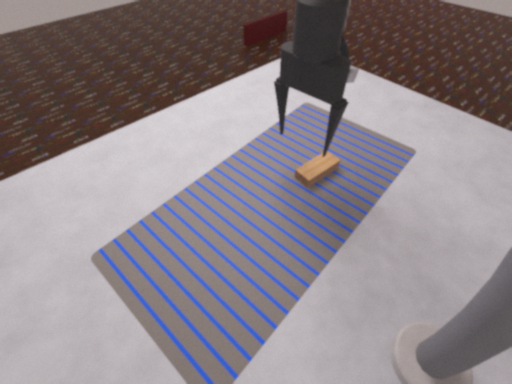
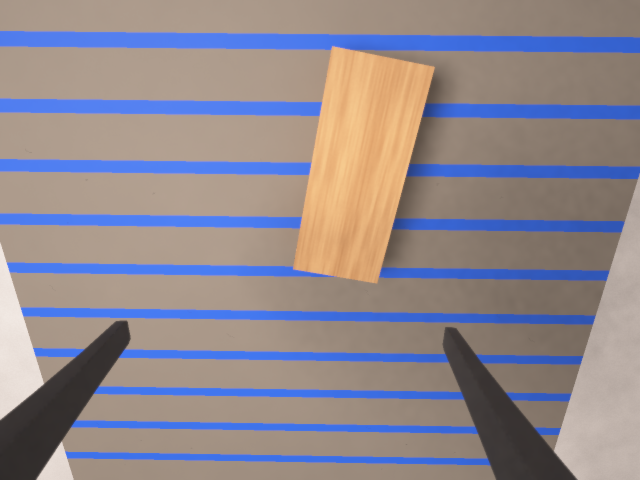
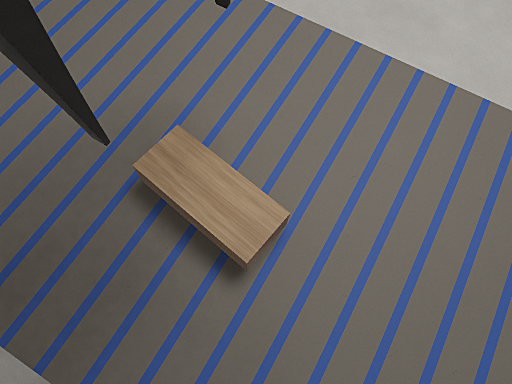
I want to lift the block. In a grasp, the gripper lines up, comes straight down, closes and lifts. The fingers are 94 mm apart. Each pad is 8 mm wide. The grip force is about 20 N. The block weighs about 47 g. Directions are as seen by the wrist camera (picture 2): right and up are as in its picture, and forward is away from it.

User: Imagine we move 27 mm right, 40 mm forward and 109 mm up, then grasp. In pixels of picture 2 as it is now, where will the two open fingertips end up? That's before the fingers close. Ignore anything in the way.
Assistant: (244, 35) and (479, 39)

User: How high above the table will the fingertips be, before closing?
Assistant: 5 mm

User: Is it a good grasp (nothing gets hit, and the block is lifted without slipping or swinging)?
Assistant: No
